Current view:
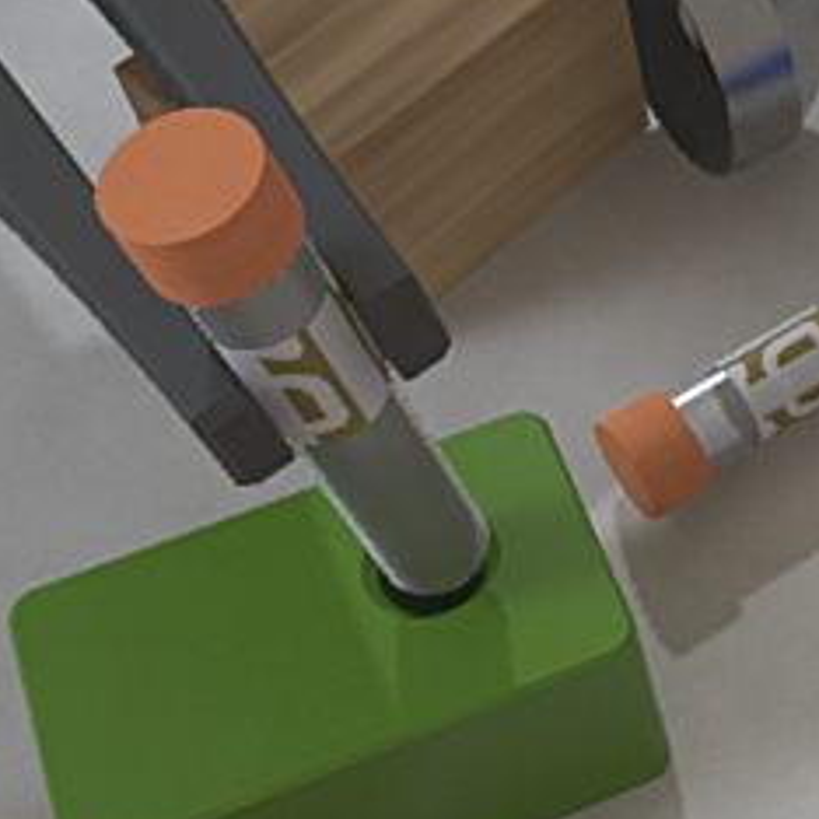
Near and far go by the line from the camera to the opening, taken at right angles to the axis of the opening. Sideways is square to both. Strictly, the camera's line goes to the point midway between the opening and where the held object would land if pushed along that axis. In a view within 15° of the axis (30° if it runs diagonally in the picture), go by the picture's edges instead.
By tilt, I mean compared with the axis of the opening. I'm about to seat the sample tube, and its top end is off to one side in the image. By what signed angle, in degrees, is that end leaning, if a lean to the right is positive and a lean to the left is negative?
-6.9°
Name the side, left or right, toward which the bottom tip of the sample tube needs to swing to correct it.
left
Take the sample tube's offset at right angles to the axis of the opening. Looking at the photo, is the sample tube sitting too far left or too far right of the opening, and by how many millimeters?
Too far right, 1.1 mm
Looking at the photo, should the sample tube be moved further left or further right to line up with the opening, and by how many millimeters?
Further left, 1.1 mm
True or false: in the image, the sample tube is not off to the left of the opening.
True
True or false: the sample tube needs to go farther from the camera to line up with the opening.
True
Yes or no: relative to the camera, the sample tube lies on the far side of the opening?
No
